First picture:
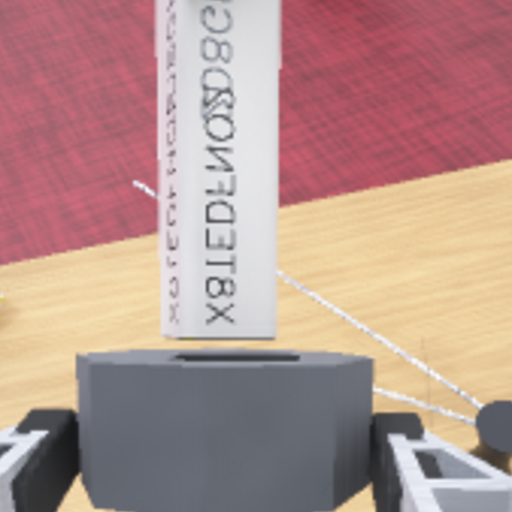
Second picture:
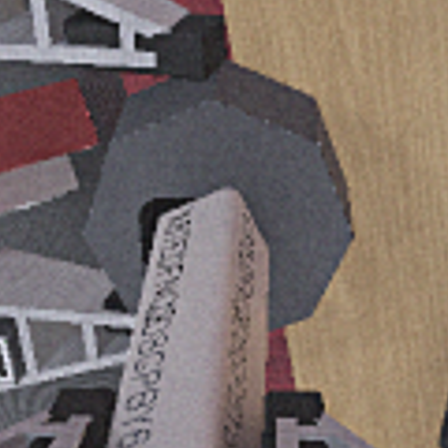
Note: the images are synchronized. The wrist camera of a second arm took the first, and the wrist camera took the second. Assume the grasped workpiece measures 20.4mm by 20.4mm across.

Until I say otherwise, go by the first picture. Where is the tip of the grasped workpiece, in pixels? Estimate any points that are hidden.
[217, 338]
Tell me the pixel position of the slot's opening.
[236, 357]
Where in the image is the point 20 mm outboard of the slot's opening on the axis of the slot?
[236, 256]
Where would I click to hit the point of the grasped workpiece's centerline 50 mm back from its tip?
[216, 85]
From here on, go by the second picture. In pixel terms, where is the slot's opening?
[196, 248]
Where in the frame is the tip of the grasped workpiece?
[214, 238]
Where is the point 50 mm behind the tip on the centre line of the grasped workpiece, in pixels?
[197, 370]
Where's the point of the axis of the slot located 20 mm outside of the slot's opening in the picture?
[189, 293]
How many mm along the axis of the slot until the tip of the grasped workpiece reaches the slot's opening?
4 mm
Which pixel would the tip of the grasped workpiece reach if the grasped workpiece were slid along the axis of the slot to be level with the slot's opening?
[215, 231]
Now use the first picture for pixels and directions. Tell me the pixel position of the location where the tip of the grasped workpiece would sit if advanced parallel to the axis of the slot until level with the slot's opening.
[217, 355]
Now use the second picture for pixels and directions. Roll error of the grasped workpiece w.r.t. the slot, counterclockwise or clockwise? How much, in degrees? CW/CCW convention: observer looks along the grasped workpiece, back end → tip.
Counterclockwise, 25°
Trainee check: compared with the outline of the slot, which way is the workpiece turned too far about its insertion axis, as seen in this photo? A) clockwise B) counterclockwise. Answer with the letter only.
B
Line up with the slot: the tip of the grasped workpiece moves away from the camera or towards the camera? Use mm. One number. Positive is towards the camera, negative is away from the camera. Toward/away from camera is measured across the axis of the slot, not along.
-5
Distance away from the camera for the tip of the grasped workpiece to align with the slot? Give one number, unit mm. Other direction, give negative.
+5
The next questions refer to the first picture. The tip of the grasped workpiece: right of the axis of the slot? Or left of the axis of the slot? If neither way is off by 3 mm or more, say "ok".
Left
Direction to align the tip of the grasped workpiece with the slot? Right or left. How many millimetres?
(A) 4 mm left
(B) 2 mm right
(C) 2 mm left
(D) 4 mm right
D
